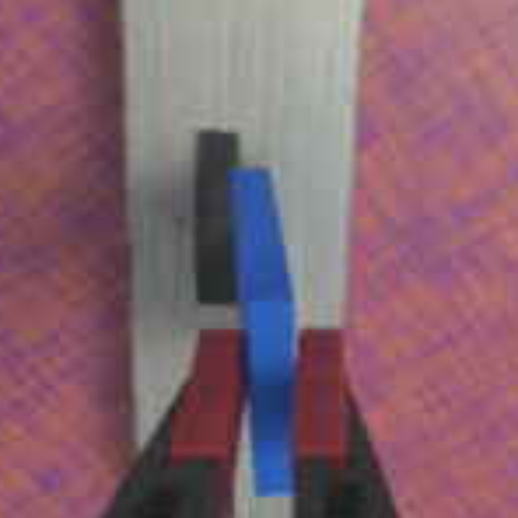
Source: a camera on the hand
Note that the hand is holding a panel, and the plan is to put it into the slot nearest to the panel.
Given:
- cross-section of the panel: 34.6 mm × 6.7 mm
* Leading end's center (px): x=254, y=255
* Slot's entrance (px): x=216, y=221
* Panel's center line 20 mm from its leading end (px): x=261, y=312
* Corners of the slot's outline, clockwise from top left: x=194, y=129, x=240, y=131, x=237, y=305, x=195, y=304
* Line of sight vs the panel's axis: 28°
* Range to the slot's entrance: 19.6 cm
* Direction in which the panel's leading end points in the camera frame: [-0.12, -0.45, 0.89]
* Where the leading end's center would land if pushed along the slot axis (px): x=254, y=241
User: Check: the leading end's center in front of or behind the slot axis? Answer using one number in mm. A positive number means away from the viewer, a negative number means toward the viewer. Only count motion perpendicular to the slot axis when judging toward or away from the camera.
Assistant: 3.7
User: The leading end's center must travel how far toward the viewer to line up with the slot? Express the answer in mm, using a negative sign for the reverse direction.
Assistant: 3.7
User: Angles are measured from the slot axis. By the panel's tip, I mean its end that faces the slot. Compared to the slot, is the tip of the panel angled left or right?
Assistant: Left.
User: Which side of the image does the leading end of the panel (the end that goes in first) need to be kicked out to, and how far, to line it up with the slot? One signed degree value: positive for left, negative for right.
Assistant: -4°
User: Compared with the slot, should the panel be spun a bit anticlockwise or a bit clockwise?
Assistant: clockwise
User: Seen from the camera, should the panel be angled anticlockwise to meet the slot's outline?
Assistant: No
